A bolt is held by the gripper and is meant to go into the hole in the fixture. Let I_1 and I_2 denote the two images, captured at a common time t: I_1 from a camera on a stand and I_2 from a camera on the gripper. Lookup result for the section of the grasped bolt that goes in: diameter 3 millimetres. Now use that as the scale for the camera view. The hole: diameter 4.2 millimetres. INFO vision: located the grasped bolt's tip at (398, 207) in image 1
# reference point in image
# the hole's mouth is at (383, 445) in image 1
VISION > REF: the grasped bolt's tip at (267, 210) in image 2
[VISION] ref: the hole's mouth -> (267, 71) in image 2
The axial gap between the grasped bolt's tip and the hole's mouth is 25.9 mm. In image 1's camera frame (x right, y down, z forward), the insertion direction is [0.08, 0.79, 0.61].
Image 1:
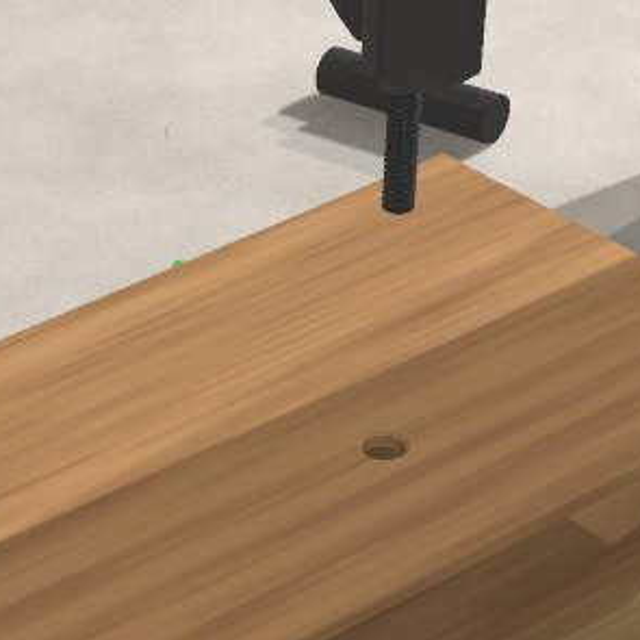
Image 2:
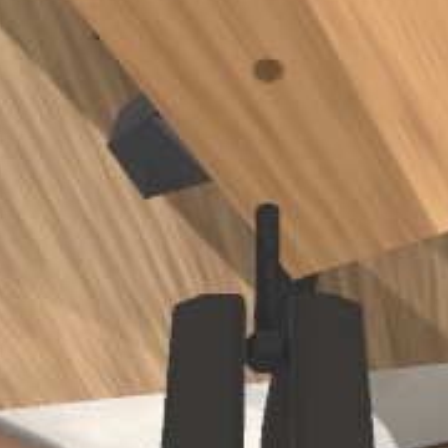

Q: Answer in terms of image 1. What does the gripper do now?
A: It's lined up and straight, so slide it straight in.

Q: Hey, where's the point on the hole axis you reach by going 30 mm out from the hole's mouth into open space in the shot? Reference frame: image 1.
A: (400, 166)

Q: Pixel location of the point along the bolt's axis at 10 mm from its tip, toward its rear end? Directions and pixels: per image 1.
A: (404, 105)

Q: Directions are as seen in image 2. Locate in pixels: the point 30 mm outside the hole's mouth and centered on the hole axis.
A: (267, 236)

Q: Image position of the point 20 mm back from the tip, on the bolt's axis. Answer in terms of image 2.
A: (267, 351)

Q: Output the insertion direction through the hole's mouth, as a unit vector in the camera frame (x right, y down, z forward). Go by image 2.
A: [-0.03, -0.73, 0.68]

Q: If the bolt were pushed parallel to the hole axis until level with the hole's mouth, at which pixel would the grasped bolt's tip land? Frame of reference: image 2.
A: (267, 71)

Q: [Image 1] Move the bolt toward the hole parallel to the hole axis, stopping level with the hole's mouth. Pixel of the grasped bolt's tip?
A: (383, 445)
